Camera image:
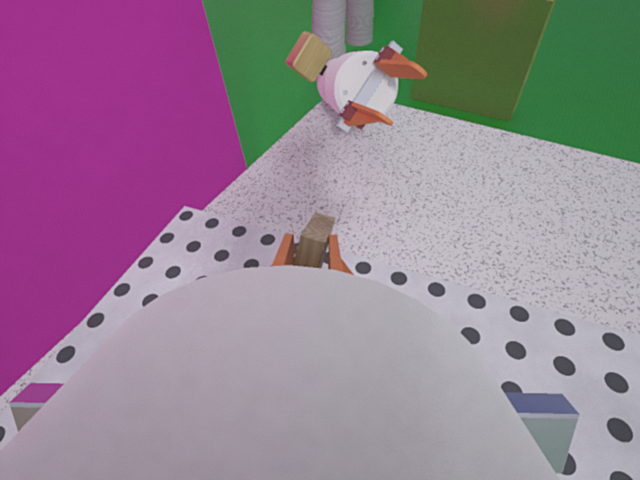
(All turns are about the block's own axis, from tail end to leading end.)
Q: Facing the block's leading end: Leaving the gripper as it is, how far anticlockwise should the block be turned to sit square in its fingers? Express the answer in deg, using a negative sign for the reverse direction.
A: -13
